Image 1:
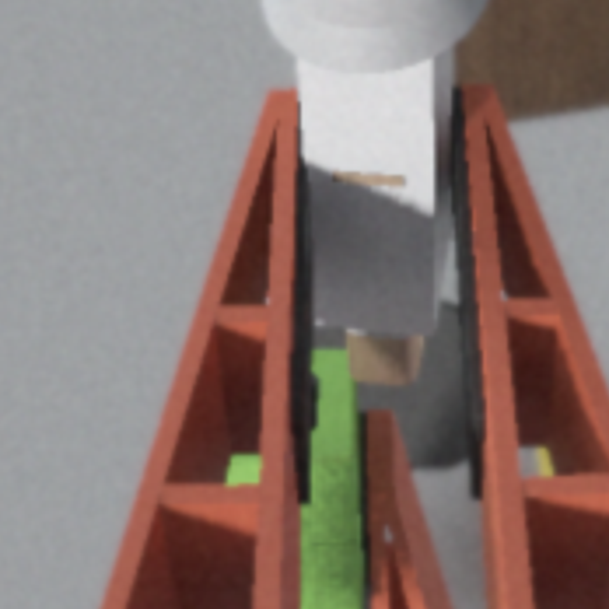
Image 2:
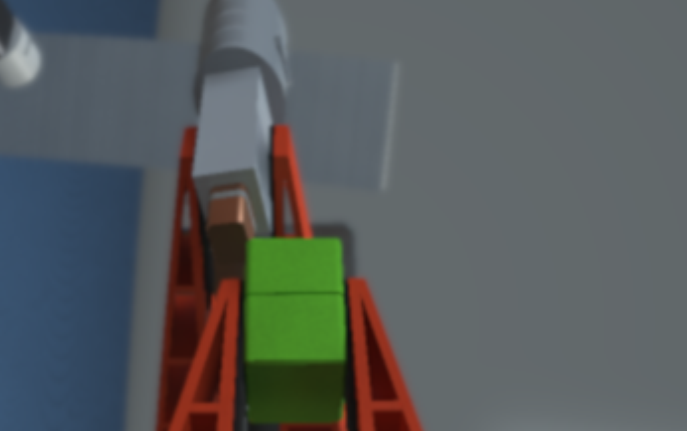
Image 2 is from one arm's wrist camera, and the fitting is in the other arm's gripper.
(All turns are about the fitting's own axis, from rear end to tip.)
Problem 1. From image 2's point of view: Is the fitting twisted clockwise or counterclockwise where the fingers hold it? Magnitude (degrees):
9° counterclockwise
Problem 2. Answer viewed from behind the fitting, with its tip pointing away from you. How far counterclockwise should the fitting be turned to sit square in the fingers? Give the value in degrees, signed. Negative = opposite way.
9
